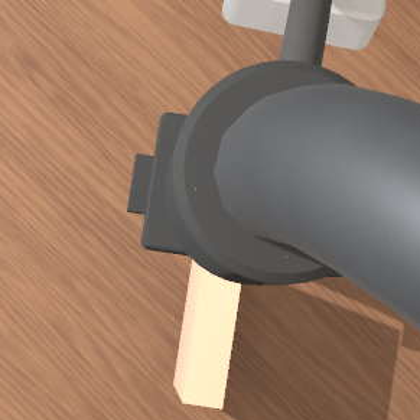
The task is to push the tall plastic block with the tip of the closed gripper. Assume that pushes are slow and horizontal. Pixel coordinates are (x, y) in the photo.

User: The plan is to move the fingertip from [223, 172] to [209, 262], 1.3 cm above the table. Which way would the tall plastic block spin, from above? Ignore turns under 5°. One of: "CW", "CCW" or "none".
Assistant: none
